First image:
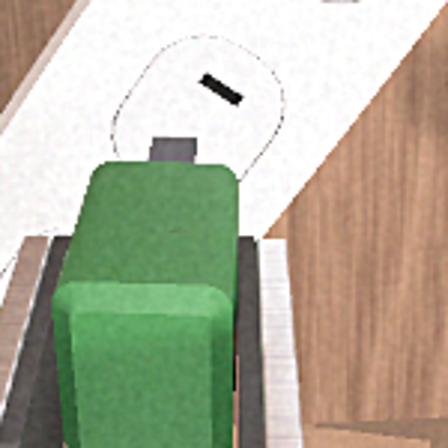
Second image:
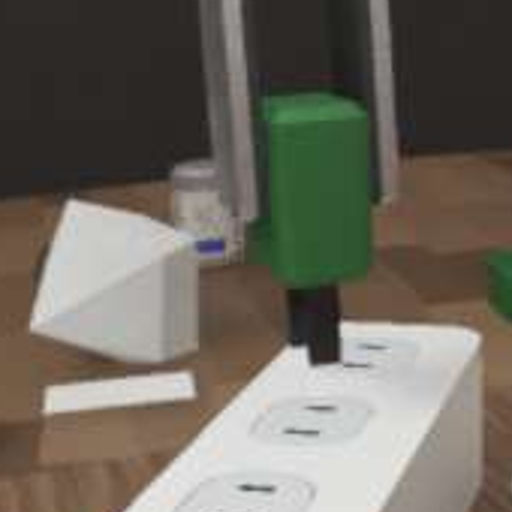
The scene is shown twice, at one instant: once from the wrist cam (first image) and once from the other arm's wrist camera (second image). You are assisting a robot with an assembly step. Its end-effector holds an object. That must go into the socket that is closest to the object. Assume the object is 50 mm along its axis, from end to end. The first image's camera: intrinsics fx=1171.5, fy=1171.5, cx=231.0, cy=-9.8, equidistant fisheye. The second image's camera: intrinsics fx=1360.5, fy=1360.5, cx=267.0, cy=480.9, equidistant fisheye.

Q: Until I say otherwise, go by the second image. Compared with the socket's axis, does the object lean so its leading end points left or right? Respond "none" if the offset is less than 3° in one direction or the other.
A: none
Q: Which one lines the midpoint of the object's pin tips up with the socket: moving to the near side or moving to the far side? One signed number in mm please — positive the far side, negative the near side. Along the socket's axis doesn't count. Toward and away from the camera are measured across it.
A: -4.7
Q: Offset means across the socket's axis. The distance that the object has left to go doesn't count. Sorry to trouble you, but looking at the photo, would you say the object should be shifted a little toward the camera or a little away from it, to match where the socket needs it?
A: toward
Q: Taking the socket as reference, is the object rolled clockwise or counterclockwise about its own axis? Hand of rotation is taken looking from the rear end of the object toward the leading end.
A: counterclockwise
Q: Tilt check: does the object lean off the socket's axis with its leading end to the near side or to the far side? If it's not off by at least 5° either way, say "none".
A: none
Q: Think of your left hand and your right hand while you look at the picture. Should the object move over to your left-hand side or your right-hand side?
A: It should move over to the left-hand side.
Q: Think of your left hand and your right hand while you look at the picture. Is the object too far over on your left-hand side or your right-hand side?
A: It's too far over on the right-hand side.
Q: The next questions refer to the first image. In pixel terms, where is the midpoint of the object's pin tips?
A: [176, 180]
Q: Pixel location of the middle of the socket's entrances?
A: [197, 122]
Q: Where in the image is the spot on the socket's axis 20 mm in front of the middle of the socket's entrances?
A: [191, 180]
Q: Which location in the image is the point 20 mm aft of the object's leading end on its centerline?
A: [164, 251]
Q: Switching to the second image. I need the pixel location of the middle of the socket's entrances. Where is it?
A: [312, 420]
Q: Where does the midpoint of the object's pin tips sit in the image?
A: [315, 355]
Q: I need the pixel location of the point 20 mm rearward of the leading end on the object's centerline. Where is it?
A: [310, 255]
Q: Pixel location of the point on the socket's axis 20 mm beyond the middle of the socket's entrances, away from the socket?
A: [305, 321]
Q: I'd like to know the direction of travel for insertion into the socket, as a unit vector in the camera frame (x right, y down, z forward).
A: [0.07, 0.91, 0.40]
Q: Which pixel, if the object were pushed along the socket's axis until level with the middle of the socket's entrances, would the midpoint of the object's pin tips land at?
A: [318, 411]
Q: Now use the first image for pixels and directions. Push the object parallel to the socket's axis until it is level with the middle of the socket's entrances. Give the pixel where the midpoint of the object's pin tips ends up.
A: [180, 147]
